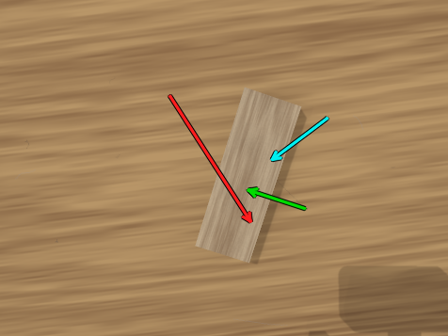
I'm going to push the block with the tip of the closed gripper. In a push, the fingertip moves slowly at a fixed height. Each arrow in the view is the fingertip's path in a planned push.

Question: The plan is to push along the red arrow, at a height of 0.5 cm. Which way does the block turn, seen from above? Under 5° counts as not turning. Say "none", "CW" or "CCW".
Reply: CCW

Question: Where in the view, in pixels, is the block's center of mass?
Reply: (248, 176)

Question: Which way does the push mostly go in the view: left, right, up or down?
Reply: down
